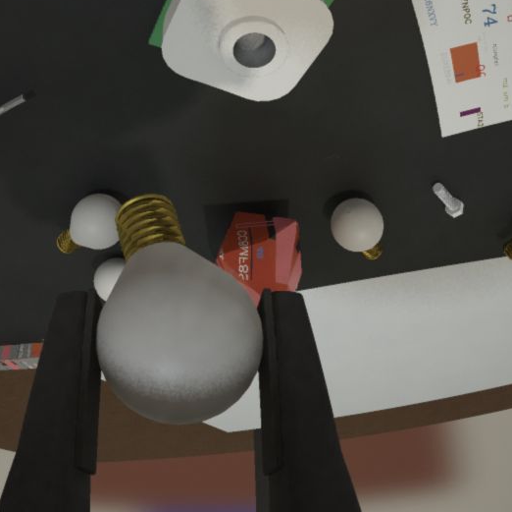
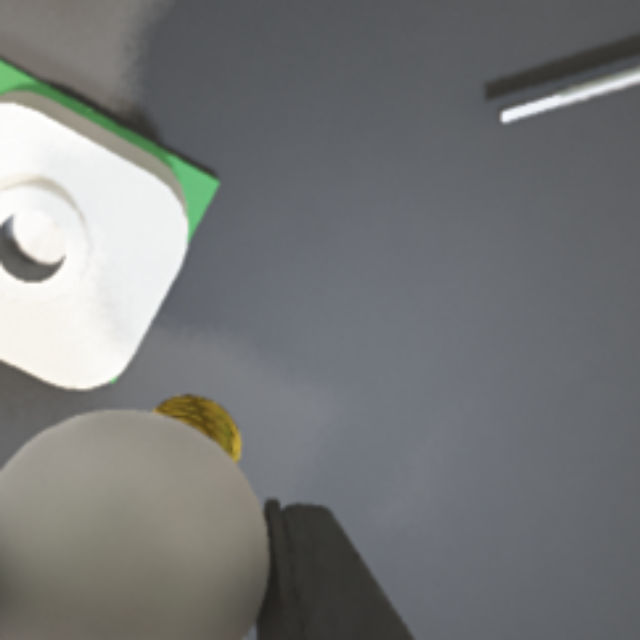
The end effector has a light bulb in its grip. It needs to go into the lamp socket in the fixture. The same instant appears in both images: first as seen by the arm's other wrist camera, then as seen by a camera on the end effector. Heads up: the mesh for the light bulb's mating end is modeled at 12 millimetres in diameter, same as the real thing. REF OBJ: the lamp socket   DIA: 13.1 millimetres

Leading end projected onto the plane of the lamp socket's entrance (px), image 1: (158, 44)
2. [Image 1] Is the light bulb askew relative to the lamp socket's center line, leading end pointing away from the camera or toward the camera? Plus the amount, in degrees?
2° toward
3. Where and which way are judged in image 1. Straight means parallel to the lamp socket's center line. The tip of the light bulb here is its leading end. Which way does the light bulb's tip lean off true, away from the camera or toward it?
Toward
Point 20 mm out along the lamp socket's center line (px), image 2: (13, 280)
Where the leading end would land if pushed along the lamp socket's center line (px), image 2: (188, 272)
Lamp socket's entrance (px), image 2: (30, 247)
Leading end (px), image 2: (192, 439)
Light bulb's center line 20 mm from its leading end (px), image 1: (168, 300)
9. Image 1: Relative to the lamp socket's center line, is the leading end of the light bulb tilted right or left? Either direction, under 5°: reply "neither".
Left
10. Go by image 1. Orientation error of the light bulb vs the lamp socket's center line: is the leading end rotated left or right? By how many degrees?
15° left
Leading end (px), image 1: (144, 213)
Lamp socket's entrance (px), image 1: (254, 50)
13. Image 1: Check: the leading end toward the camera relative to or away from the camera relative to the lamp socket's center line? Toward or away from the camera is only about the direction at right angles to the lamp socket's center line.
Toward
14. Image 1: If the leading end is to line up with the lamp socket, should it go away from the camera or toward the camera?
Away
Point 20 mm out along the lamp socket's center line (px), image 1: (262, 85)
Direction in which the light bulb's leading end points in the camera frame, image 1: [-0.25, -0.89, 0.38]
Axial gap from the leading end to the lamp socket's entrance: 68 mm
